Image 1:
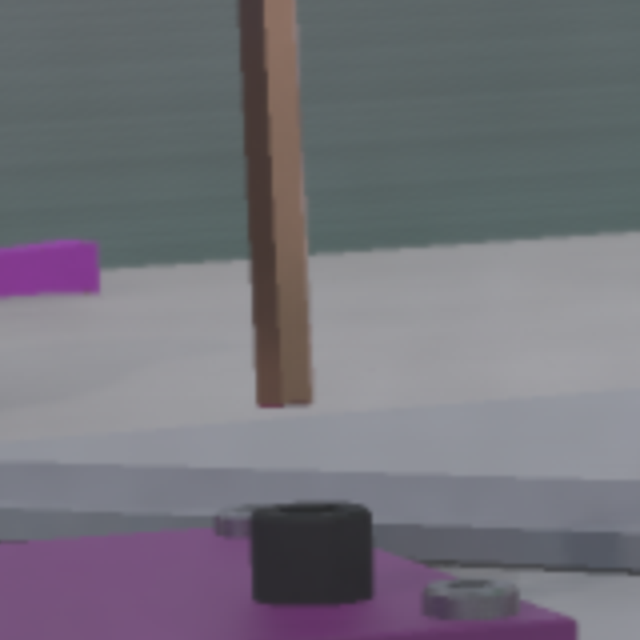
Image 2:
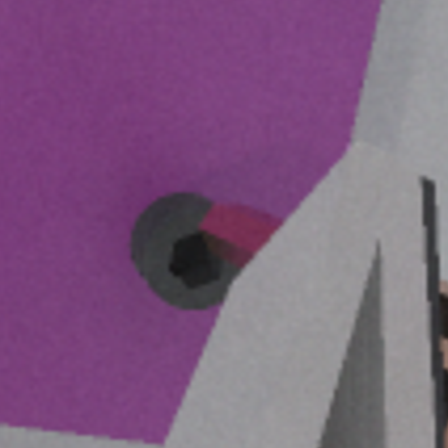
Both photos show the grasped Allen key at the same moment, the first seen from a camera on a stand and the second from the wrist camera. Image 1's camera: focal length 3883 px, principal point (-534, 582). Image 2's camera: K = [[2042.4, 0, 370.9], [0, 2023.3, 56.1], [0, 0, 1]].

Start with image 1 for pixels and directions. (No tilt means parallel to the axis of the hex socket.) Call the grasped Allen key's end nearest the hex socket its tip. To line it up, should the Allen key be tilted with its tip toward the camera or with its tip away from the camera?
Tilt it 6° with its tip away from the camera.
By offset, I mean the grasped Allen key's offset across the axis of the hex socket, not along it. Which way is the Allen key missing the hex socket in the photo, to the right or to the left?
It's missing it to the left.
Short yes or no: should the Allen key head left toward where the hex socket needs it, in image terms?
No
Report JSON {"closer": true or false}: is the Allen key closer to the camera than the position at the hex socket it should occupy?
{"closer": false}
